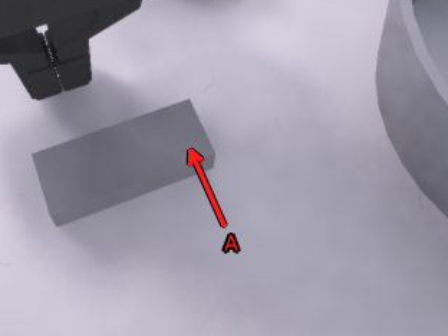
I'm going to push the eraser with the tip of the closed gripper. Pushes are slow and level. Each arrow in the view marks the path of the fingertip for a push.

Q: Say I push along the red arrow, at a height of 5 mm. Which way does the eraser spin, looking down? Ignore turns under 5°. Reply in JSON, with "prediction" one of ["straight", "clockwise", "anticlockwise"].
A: {"prediction": "anticlockwise"}
